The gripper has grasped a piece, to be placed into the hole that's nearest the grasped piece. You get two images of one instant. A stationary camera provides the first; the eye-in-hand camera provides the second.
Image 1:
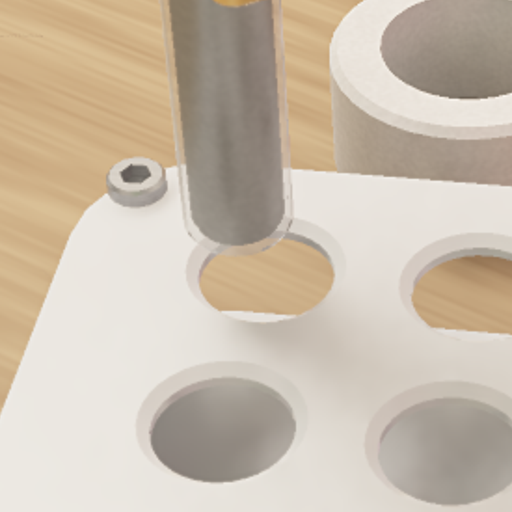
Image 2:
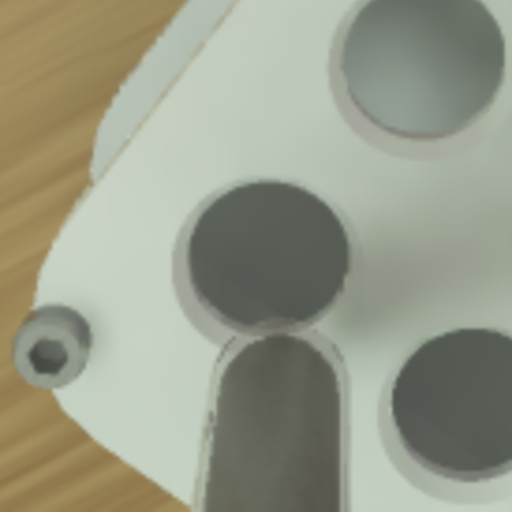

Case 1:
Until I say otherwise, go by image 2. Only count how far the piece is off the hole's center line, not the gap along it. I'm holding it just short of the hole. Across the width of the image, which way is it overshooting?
To the right.
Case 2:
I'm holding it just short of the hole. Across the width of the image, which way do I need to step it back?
To the left.
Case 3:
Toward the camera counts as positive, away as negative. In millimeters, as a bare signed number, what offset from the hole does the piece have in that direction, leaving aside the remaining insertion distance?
-3.1
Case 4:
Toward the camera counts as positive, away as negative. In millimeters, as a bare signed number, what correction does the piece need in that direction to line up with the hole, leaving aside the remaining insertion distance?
3.1
